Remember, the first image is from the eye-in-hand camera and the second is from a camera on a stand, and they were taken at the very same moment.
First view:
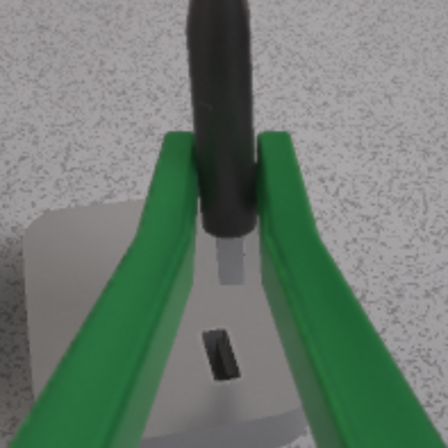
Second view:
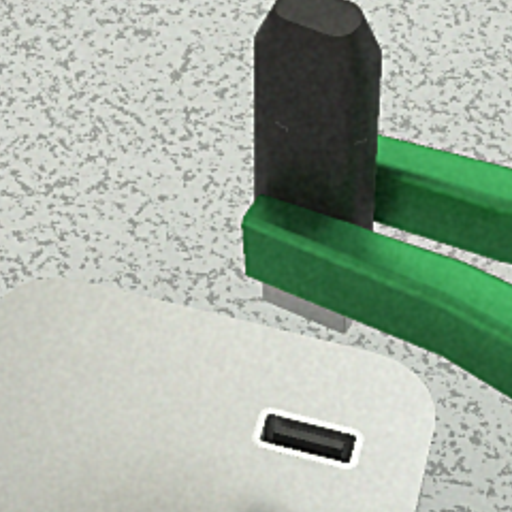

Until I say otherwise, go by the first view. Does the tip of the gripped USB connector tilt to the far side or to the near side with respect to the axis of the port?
Near side
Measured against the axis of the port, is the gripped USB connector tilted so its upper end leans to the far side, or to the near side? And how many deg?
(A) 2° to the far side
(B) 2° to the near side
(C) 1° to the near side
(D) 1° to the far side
A
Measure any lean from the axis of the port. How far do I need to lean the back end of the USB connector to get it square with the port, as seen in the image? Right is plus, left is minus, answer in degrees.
5°
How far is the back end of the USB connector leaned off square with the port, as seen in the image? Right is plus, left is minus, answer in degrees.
-5°
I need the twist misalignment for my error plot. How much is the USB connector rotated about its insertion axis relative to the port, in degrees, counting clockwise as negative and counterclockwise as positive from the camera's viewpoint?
-14°
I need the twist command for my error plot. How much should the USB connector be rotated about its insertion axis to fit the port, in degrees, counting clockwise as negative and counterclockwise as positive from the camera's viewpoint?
14°
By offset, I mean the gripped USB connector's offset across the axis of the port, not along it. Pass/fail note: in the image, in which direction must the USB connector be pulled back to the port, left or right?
Left
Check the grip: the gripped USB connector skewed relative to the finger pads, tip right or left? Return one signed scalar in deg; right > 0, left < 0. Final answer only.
+3
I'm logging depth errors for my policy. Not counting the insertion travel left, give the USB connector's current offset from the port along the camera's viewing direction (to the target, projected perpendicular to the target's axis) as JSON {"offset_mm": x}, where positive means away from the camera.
{"offset_mm": 2.7}
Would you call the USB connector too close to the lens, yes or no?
No
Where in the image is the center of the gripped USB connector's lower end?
(232, 261)
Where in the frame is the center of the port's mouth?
(220, 354)
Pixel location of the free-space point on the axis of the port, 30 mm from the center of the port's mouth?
(225, 249)
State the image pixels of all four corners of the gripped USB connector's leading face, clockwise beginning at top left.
(220, 239), (245, 238), (246, 285), (219, 286)
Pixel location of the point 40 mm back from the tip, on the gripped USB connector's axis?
(221, 64)
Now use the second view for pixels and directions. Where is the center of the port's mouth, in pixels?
(308, 438)
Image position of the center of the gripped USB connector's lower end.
(310, 306)
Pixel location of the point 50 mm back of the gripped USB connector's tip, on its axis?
(318, 33)
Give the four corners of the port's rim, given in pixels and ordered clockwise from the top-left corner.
(267, 412), (357, 435), (349, 464), (258, 441)
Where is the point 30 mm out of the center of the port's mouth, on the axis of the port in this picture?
(328, 292)
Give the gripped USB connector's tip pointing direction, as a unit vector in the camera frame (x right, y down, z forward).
[0.07, 0.72, 0.69]
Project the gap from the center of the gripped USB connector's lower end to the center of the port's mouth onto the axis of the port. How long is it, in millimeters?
24.2 mm
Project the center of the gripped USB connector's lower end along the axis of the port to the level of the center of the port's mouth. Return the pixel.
(295, 422)
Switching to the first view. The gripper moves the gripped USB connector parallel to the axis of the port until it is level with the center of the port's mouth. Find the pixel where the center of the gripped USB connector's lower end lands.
(228, 344)
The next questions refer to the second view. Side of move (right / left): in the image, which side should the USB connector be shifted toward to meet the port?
Right
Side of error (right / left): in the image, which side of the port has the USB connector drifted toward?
Left
